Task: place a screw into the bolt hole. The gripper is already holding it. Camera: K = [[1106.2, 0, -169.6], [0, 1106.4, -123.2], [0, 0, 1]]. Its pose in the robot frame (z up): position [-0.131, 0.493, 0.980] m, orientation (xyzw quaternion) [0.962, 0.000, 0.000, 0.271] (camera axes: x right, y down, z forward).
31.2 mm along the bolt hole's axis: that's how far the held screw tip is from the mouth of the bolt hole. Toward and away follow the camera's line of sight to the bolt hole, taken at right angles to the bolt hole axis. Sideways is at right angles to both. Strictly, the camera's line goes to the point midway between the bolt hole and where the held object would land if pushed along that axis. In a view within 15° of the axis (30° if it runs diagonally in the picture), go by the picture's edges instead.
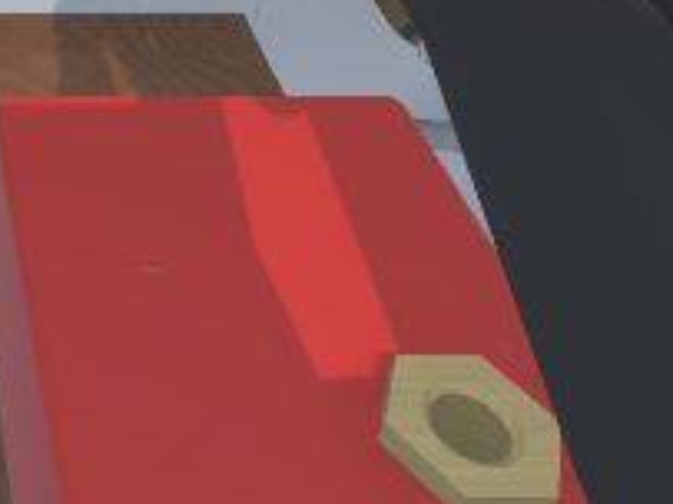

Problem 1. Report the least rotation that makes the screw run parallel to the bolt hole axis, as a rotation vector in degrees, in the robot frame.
[0, 0, -3]

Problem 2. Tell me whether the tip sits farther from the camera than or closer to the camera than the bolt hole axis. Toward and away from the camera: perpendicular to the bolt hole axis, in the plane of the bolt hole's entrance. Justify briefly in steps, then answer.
Tip at (451, 61), bolt hole at (473, 421)
Gap along the axis ≈ 31.2 mm
Pushed straight in, it lands at (384, 236)
Its miss has a component of 122.5 px farther from the camera
Scale that way ≈ 5.73 px/mm
Offset = 122.5 / 5.73 = 21.4 mm
Answer: Farther

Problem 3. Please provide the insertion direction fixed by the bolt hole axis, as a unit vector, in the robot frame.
[0.00, -1.00, 0.00]

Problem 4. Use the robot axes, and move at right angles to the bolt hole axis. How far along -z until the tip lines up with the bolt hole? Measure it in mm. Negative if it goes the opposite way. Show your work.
Move right ≈ 16.3 mm, along [0.77, 0.00, 0.64]
Move farther from the camera ≈ -21.4 mm, along [0.64, 0.00, -0.77]
z: 16.3 × 0.64 + -21.4 × -0.77 = 26.9 mm
Answer: -26.9

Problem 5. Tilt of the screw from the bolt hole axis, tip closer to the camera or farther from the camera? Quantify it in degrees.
2° farther
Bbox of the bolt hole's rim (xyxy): [432, 388, 514, 457]
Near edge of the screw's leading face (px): (442, 79)
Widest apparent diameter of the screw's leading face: 73 px
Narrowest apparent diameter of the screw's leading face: 37 px
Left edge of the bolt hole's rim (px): (433, 399)
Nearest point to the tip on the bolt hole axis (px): (566, 238)
